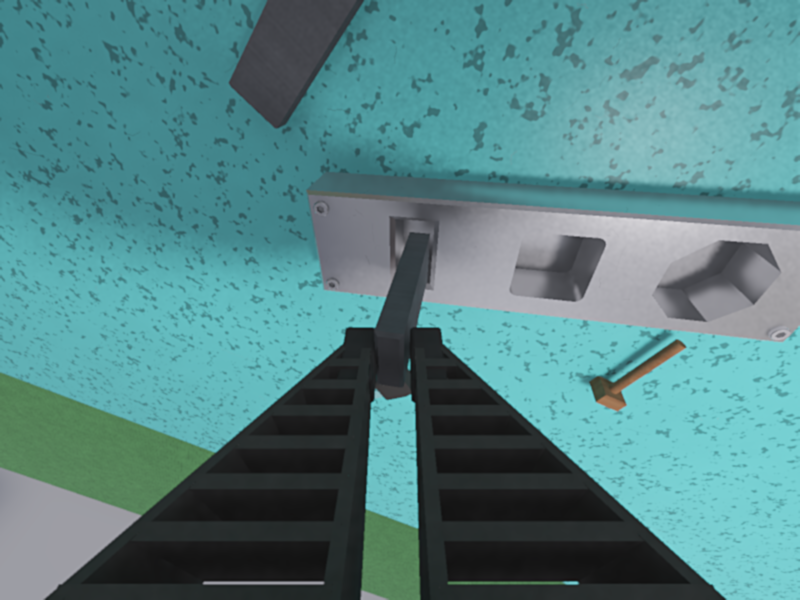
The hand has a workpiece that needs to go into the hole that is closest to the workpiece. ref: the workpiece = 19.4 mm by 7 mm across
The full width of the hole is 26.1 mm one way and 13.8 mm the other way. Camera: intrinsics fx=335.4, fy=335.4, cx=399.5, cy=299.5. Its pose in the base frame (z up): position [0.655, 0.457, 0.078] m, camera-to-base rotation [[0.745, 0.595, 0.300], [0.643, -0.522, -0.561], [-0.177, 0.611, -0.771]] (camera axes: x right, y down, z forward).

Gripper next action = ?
It's lined up and straight, so push it straight in.
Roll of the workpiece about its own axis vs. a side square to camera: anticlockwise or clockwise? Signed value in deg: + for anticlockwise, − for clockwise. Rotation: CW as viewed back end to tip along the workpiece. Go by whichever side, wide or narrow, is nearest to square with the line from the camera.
+11
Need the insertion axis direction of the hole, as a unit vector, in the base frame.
[0.00, 0.00, -1.00]
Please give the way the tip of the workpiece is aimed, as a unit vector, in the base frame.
[0.01, 0.01, -1.00]
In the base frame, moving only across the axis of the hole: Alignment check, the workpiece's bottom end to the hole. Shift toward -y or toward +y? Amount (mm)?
-y, 2.3 mm
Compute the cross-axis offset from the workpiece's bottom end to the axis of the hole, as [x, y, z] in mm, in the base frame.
[-1.3, -2.3, 0.0]
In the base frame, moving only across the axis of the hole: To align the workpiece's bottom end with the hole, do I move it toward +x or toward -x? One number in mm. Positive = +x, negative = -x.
-1.3
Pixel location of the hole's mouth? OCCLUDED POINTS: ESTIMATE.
(413, 255)
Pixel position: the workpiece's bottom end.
(419, 255)
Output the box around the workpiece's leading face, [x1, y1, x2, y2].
[411, 233, 427, 276]
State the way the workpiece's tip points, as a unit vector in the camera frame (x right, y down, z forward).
[0.19, -0.61, 0.77]
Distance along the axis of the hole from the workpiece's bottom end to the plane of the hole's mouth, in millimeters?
1.2 mm
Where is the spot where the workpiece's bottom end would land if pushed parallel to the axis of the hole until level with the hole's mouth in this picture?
(419, 254)
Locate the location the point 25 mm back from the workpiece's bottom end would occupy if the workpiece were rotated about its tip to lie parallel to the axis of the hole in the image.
(408, 297)
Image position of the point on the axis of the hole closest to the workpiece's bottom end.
(412, 257)
